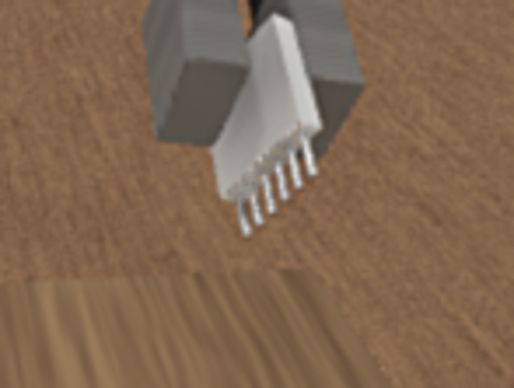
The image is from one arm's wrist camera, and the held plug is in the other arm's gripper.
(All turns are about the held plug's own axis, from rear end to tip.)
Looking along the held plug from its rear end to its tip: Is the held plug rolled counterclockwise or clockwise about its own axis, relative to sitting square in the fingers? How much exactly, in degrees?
counterclockwise, 17°
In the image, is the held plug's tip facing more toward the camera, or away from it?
toward
